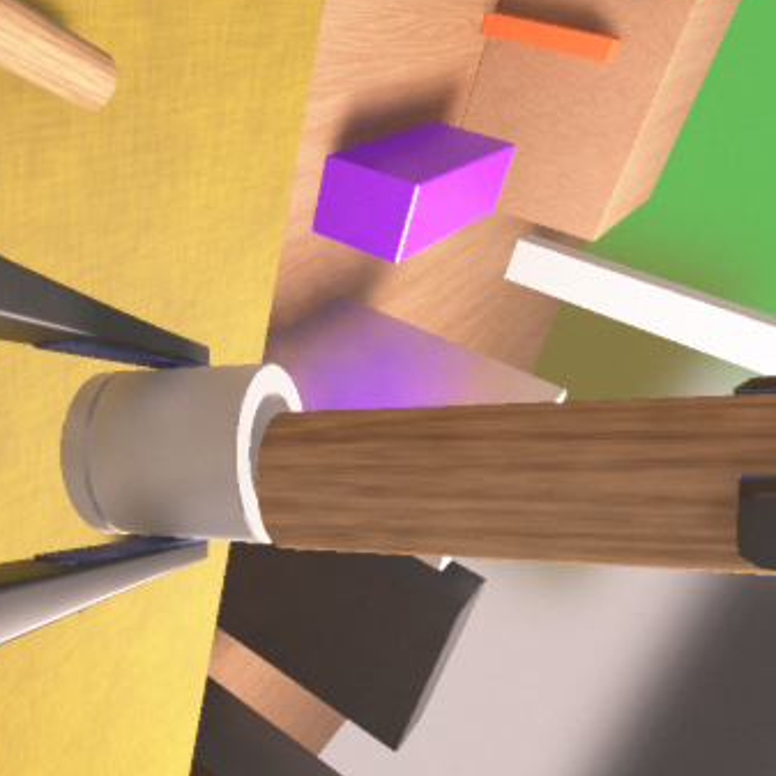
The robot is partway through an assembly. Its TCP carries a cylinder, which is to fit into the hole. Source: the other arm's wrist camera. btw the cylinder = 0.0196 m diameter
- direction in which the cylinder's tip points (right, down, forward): [-0.88, 0.00, 0.48]

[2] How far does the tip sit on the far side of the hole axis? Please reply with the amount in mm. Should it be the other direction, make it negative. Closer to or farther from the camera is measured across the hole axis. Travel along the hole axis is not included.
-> -17.1
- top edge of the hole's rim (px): [276, 391]
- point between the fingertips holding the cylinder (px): [735, 463]
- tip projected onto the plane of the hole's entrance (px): [229, 478]

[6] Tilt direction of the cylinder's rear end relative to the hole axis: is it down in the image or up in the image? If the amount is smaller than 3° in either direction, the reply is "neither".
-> neither

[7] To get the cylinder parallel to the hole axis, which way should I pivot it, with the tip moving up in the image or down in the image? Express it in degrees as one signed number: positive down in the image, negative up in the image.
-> -1
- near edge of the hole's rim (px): [249, 451]
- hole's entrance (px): [275, 453]
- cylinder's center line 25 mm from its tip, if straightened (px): [464, 483]
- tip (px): [285, 479]
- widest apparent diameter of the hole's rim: 123 px
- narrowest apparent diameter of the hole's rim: 48 px
